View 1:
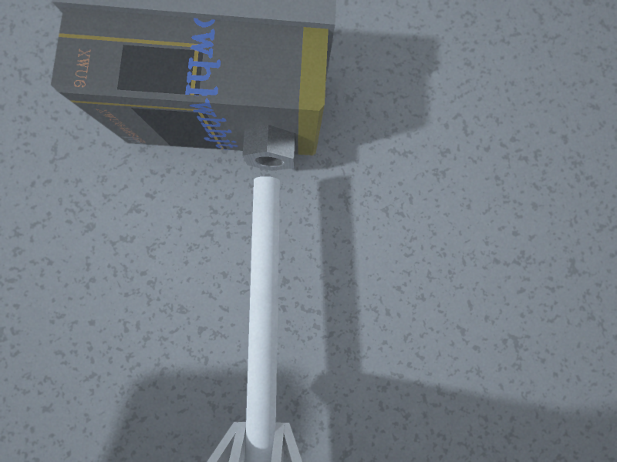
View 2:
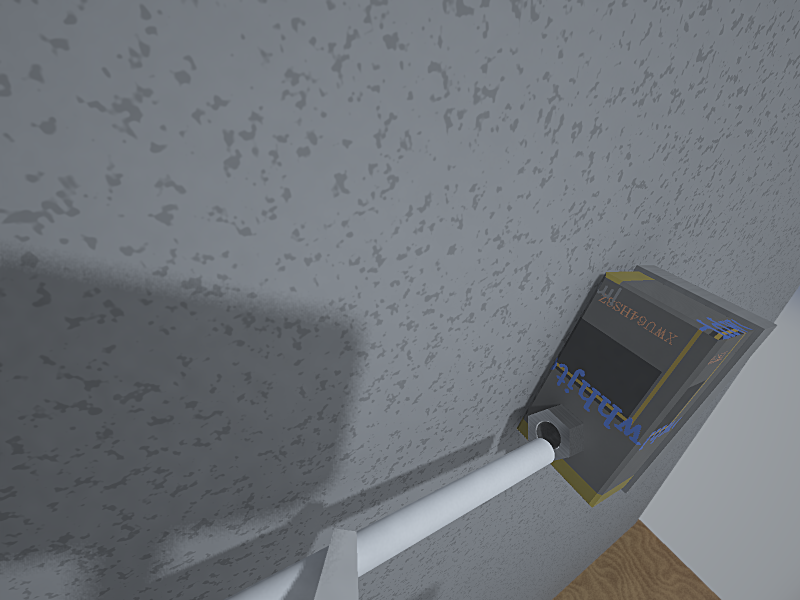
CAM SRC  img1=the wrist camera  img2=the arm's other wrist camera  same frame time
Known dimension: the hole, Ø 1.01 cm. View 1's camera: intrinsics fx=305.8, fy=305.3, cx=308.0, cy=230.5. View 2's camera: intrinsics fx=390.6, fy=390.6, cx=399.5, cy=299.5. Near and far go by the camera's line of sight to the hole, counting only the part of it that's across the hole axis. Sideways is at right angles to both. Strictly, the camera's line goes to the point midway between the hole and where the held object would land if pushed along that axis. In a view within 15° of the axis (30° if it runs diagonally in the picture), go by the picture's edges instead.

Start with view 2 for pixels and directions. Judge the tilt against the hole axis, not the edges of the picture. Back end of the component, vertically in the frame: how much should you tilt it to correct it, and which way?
3°, up
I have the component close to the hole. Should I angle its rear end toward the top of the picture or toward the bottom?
Top
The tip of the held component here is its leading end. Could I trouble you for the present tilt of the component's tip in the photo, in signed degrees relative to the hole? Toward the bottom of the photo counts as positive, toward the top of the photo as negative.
-3°
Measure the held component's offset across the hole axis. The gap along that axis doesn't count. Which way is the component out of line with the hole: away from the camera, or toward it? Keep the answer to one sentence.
It is out of line toward the camera.
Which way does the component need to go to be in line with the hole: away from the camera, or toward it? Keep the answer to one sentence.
It needs to go away from the camera.
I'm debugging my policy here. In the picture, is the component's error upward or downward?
Downward
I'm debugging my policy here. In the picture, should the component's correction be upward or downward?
Upward
